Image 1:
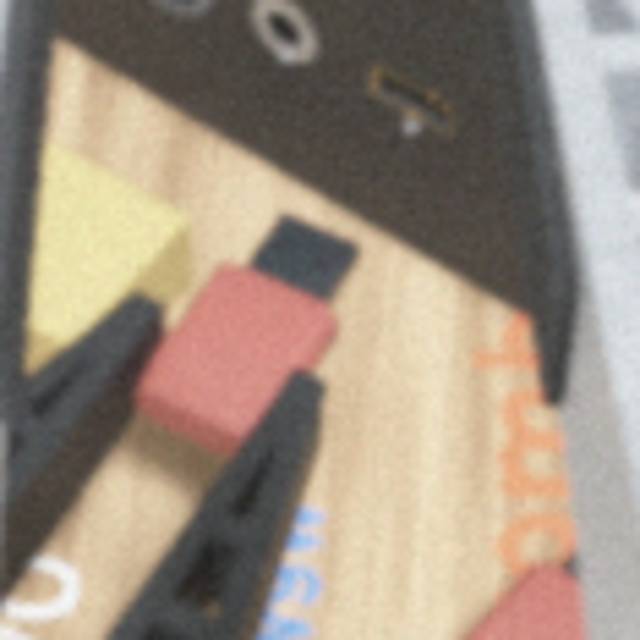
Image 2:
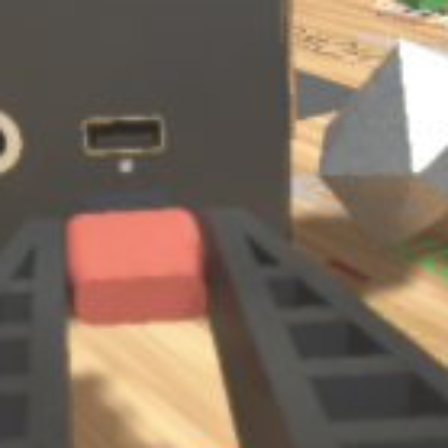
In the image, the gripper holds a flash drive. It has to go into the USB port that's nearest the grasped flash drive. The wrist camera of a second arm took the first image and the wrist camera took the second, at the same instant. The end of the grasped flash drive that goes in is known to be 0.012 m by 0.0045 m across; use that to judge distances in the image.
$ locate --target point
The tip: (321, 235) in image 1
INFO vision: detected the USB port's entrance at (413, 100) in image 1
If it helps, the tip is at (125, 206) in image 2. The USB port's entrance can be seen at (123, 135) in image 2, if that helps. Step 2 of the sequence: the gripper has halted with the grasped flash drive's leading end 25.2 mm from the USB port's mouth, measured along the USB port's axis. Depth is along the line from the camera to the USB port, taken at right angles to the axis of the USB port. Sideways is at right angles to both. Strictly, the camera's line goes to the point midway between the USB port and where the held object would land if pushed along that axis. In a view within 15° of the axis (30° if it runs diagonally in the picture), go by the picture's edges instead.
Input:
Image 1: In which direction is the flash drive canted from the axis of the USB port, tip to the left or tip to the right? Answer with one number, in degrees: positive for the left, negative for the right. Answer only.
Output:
9
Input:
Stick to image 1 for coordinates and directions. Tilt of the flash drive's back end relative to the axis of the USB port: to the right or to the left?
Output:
Right
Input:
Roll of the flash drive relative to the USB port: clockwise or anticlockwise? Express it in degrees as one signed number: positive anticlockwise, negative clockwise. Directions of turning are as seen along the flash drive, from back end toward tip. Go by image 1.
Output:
-2
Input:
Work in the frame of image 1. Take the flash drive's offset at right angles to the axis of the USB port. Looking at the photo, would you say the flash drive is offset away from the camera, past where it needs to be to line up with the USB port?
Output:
Yes
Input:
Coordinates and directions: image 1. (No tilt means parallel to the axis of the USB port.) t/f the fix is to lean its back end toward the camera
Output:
false
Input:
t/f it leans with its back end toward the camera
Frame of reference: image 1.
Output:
true
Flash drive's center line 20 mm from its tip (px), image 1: (248, 342)
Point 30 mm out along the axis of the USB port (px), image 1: (281, 232)
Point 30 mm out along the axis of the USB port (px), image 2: (99, 199)
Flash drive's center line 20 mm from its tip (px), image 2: (133, 256)
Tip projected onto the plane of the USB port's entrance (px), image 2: (143, 151)
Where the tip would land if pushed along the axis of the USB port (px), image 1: (429, 124)
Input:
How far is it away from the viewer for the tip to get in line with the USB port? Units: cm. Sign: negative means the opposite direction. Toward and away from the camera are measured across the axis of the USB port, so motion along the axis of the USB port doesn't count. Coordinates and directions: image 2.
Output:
-0.16
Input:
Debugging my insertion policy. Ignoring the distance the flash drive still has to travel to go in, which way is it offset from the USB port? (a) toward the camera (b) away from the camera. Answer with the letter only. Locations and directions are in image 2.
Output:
b
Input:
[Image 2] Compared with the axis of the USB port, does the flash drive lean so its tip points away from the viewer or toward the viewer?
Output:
Away
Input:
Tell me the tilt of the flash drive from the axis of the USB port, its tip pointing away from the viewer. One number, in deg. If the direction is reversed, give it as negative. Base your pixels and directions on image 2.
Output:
4
